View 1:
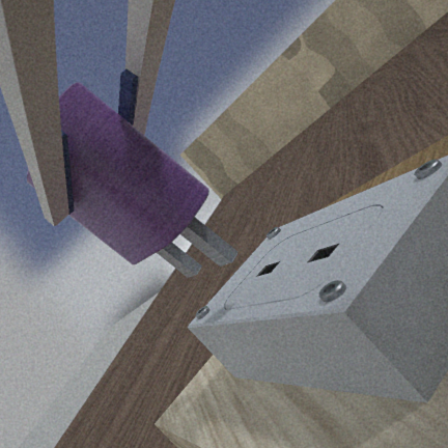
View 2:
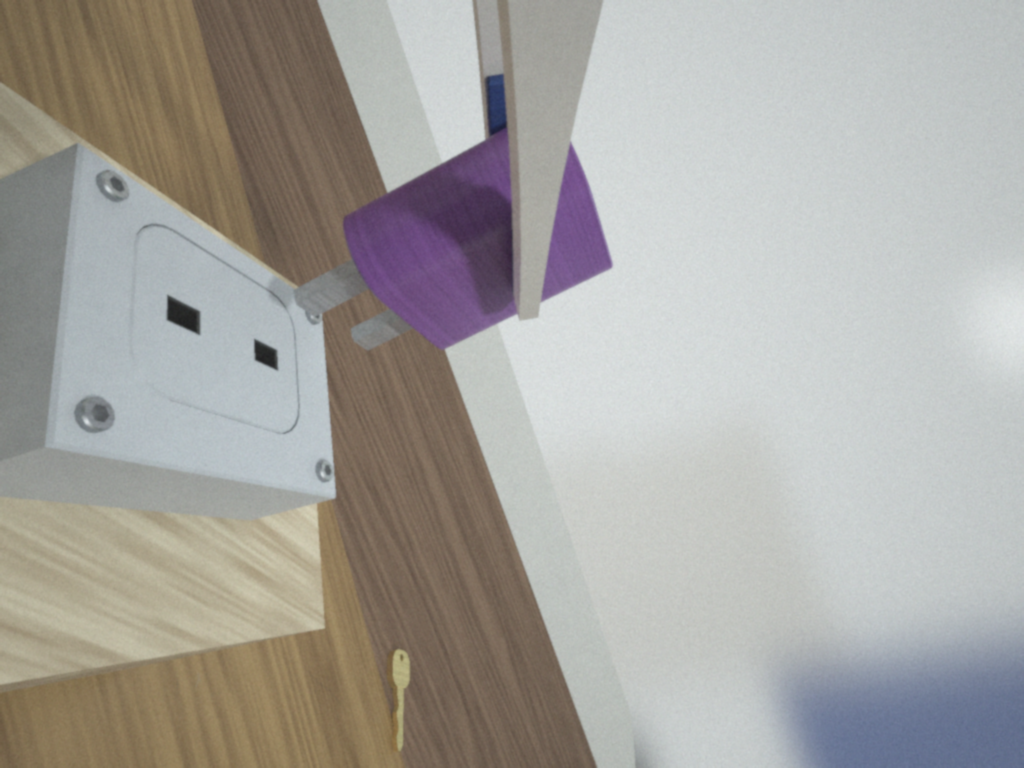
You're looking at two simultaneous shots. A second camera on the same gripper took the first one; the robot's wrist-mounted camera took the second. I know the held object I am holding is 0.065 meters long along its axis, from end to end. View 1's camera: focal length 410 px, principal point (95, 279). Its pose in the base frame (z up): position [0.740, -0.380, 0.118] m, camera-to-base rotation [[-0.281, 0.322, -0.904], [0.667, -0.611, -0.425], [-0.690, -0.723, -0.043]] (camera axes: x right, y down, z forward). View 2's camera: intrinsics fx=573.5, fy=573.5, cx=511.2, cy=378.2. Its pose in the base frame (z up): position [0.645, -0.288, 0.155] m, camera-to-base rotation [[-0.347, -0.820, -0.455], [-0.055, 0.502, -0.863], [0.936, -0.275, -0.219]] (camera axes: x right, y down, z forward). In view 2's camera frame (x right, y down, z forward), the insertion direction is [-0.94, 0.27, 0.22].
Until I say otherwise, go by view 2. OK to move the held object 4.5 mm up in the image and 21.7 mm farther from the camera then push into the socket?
Not yet. That move goes the wrong way. Swing the held object's back end 8° down in the image and 5° closer to the camera, pivoting on its tip. Shift the held object 4.5 mm up in the image and 21.7 mm closer to the camera. Then slide it straight in.
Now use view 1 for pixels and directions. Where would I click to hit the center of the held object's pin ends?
(211, 266)
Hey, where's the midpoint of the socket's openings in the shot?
(292, 262)
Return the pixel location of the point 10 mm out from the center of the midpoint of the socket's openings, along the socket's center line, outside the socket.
(268, 235)
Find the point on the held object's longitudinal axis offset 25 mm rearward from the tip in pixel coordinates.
(150, 218)
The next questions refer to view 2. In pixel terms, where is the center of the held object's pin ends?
(332, 323)
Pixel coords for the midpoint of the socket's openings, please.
(228, 337)
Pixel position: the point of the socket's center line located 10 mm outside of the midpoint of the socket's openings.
(270, 322)
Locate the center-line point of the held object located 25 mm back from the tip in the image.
(425, 276)
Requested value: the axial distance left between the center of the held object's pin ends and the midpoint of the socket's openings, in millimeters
10.9
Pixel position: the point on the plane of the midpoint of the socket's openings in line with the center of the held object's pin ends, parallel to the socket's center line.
(292, 337)
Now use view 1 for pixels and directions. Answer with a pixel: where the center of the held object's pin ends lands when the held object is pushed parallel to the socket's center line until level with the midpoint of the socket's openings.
(234, 291)
